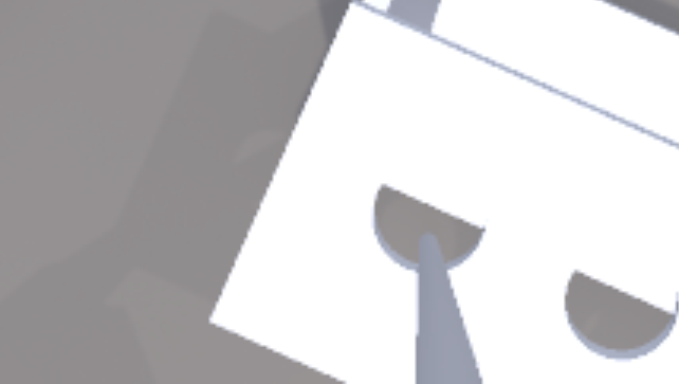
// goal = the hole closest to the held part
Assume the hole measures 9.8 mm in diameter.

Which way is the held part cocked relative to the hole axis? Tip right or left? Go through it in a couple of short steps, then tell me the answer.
Tip at [428, 243]
20 mm back along its center line: [445, 361]
If it were straight, that would be at [405, 355]
The difference has a component of 40.1 px right
At about 16.13 px/mm, that's 40.1 / 16.13 = 2.5 mm
Its rear end leans asin(2.5 / 20) = 7° that way, so its tip points left
Answer: Left
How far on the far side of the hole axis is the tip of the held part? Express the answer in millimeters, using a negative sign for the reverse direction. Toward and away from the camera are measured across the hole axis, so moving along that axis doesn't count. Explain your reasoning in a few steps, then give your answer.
Tip at [428, 243], hole at [429, 216]
Gap along the axis ≈ 19.5 mm
Pushed straight in, it lands at [444, 163]
Its miss has a component of 54.5 px to the near side
Scale that way ≈ 11.77 px/mm
Offset = 54.5 / 11.77 = 4.6 mm
Answer: -4.6
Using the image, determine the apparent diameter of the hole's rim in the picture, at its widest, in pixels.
115 px
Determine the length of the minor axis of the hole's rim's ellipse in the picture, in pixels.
113 px
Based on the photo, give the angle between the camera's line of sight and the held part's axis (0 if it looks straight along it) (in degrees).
20°
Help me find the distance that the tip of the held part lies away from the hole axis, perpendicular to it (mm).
4.6 mm
